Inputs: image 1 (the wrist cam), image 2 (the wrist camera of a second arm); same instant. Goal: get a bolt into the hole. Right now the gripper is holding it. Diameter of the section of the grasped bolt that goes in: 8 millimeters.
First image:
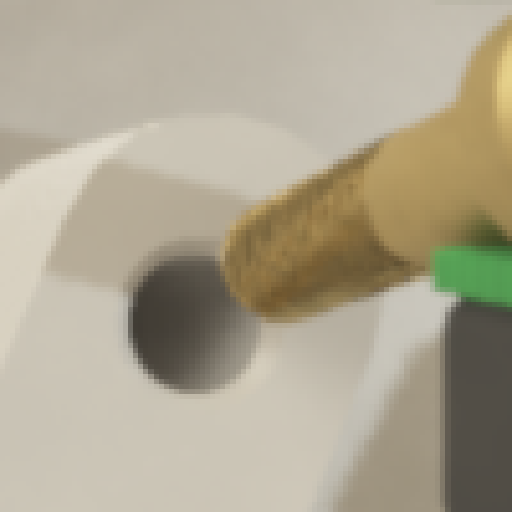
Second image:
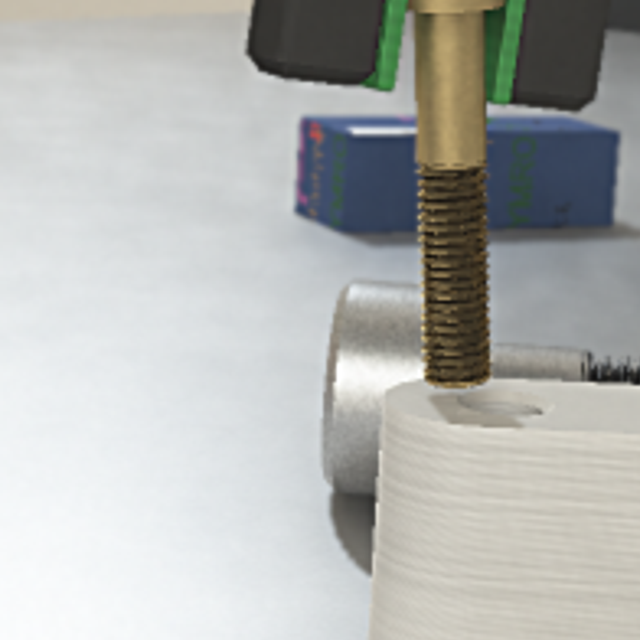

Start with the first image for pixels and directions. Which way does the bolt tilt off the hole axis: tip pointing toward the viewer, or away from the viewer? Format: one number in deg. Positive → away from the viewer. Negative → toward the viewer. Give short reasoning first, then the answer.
Tip at (279, 262)
30 mm back along its center line: (470, 180)
If it were straight, that would be at (484, 246)
The difference has a component of 8.3 px toward the viewer
At about 18.6 px/mm, that's 8.3 / 18.6 = 0.4 mm
Its tail end leans asin(0.4 / 30) = 1° that way, so its tip points away from the viewer
=> +1
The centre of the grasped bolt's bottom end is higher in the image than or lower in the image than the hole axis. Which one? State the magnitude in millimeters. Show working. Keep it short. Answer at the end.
Tip at (279, 262), hole at (199, 324)
Gap along the axis ≈ 1.9 mm
Pushed straight in, it lands at (269, 262)
Its miss has a component of 58.6 px toward the top of the picture
Scale that way ≈ 15.73 px/mm
Offset = 58.6 / 15.73 = 3.7 mm
=> higher, 3.7 mm
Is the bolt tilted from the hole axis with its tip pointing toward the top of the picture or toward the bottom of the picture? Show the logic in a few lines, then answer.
Tip at (279, 262)
30 mm back along its center line: (470, 180)
If it were straight, that would be at (484, 246)
The difference has a component of 66.3 px toward the top of the picture
At about 19.97 px/mm, that's 66.3 / 19.97 = 3.3 mm
Its tail end leans asin(3.3 / 30) = 6° that way, so its tip points toward the bottom of the picture
=> down
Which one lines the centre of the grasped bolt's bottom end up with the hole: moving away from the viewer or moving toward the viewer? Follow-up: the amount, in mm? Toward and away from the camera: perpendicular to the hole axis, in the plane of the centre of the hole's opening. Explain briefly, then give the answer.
The first image: tip at (279, 262), hole at (199, 324)
The second image: tip at (457, 378), hole at (506, 402)
Let g be the gap along the axis, d the offset away from the first image's camera, and s the offset downward in the first image
s ≈ -3.7 mm
In the first image it looks 5.0 mm out along the axis: 0.31 g + 0.95 d + 0.04 s = 5.0
In the second image it looks 2.4 mm out along the axis: 0.97 g + 0.21 d + 0.13 s = 2.4
Solving: g = 1.9 mm, d = 4.8 mm
=> toward, 4.8 mm
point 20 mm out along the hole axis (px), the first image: (312, 324)
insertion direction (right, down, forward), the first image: [-0.20, 0.10, 0.98]
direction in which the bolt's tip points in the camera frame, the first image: [-0.18, 0.21, 0.96]
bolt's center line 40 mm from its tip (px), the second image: (449, 28)
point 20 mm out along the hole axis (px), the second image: (518, 227)
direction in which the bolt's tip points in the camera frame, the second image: [0.01, 0.98, 0.21]
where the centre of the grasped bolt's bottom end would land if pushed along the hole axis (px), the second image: (456, 394)
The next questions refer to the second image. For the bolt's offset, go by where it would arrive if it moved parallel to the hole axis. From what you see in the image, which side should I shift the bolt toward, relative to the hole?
The right
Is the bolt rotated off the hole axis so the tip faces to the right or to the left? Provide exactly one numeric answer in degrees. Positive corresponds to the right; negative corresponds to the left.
+5
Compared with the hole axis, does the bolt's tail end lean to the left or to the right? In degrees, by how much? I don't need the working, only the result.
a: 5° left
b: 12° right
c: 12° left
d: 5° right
a
